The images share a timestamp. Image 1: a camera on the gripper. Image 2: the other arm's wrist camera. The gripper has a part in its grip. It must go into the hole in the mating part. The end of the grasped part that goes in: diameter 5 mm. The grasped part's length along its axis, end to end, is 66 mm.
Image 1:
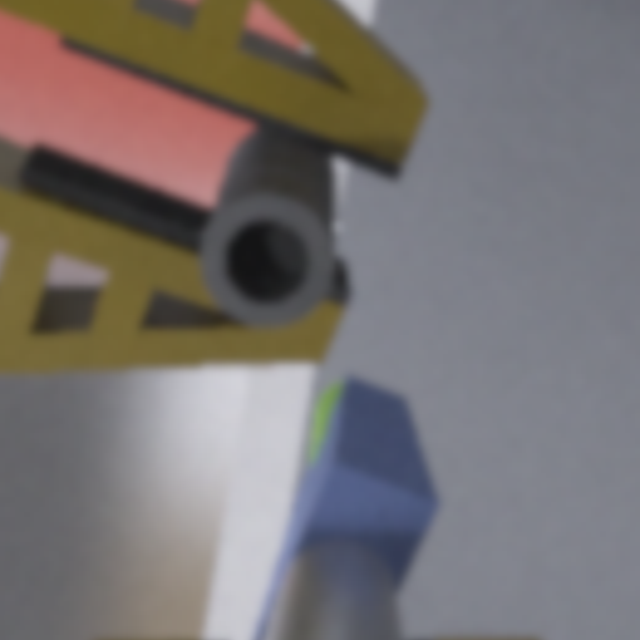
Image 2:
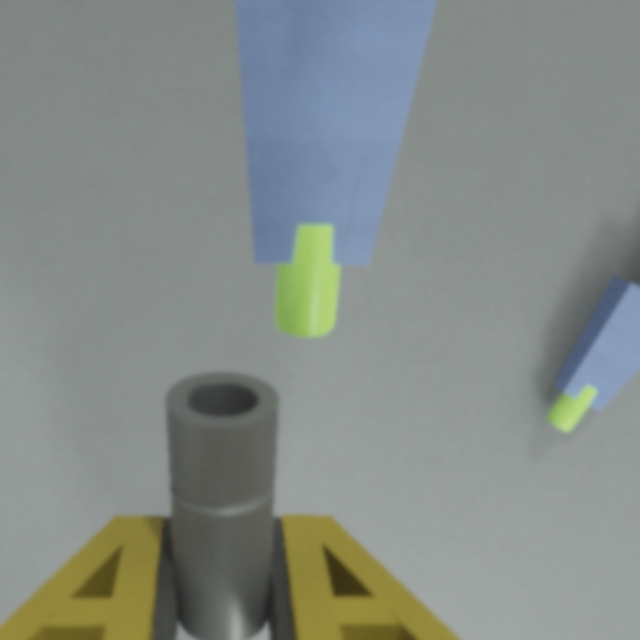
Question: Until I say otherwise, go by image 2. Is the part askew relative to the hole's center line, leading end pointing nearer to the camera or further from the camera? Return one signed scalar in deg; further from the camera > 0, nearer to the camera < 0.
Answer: 1
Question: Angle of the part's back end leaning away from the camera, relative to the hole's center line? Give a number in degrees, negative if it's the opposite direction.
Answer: -1
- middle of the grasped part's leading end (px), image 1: (353,414)
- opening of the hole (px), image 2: (222,398)
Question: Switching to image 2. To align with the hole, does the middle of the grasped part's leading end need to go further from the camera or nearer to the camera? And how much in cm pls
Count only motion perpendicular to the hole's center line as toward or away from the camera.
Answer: nearer, 0.93 cm
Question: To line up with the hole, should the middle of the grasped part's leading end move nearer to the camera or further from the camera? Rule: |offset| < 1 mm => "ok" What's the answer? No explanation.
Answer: nearer
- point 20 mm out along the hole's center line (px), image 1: (251,361)
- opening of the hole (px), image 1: (267,262)
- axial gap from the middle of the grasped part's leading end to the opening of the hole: 0.21 cm
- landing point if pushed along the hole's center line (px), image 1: (353,403)
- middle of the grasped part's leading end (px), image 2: (303,324)
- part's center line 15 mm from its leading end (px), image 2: (320,128)
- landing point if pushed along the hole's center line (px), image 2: (302,347)
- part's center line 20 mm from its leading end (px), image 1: (342,538)
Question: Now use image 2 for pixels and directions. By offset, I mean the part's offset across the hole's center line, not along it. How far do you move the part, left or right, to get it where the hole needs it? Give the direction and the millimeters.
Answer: 6.4 mm left
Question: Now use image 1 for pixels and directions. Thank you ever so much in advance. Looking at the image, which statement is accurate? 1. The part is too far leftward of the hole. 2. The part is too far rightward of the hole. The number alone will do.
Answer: 2
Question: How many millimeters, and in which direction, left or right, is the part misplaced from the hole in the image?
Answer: 6.5 mm, right
